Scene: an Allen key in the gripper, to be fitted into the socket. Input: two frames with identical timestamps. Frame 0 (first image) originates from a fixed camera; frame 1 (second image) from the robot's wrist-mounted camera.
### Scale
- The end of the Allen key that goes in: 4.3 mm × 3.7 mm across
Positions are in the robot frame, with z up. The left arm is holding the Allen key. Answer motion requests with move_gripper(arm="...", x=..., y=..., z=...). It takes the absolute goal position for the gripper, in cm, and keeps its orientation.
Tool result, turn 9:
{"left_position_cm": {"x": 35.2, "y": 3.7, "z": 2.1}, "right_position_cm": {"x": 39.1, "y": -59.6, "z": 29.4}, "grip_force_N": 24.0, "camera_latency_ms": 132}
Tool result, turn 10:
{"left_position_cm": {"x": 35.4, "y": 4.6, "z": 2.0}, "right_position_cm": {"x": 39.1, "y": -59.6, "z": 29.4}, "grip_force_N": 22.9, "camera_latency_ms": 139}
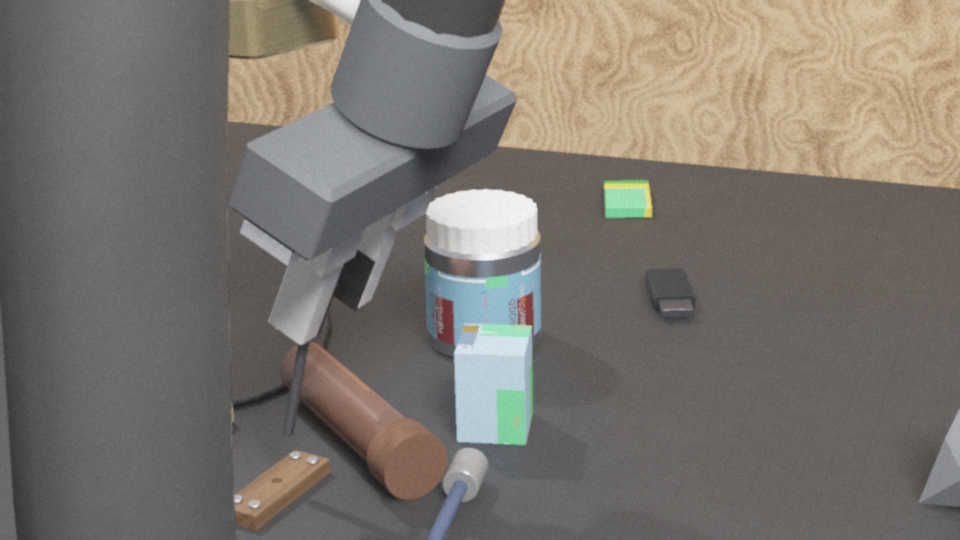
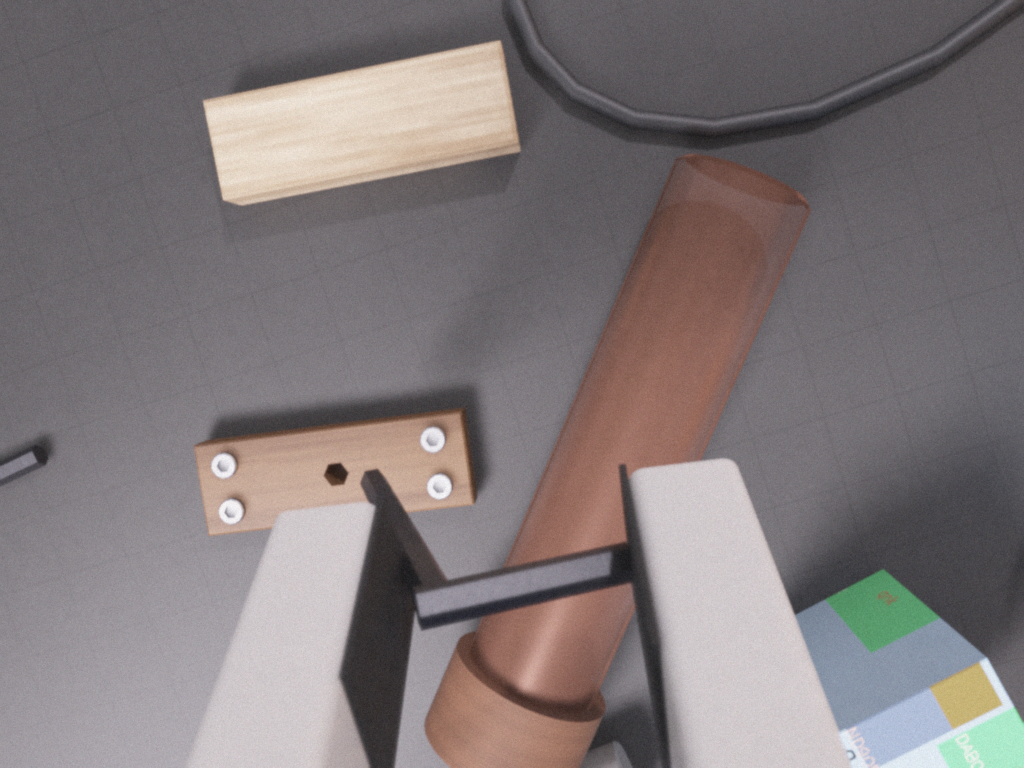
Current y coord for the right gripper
-59.6 cm

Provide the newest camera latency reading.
139 ms

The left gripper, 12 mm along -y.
move_gripper(arm="left", x=35.4, y=3.4, z=2.0)
